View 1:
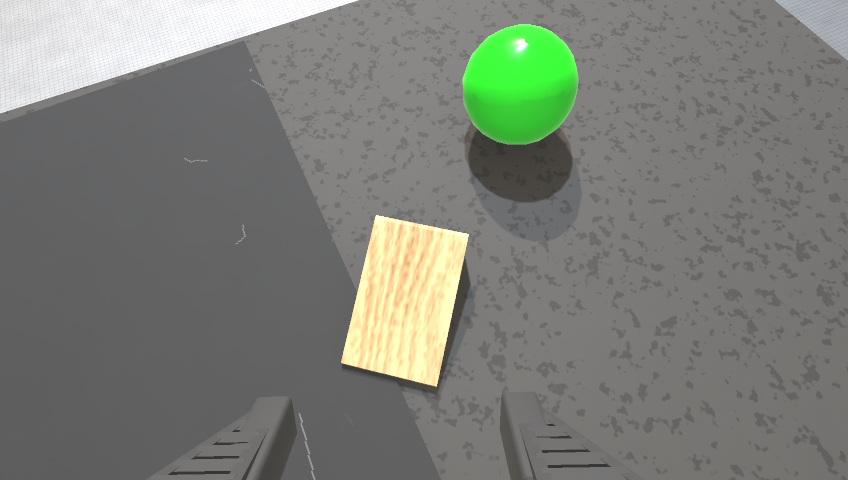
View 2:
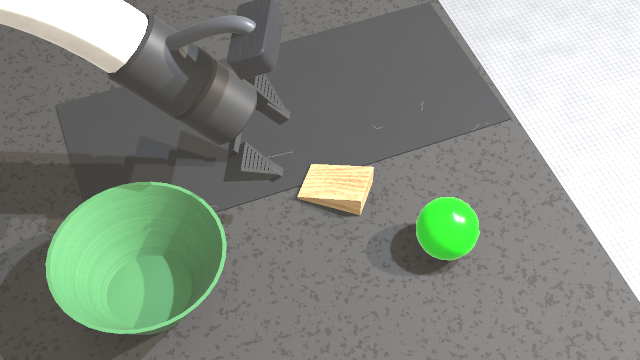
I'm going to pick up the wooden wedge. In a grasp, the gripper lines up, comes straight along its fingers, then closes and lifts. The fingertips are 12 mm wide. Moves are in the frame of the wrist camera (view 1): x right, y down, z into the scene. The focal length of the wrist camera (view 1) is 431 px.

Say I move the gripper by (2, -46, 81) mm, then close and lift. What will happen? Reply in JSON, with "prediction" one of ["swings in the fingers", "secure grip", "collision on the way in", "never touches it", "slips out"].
{"prediction": "secure grip"}

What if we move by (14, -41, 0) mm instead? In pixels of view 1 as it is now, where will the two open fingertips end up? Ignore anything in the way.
(341, 279) and (546, 275)

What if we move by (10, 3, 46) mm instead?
(354, 376) and (505, 373)

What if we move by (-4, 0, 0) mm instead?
(282, 415) and (487, 412)

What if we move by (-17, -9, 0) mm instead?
(239, 386) and (444, 382)
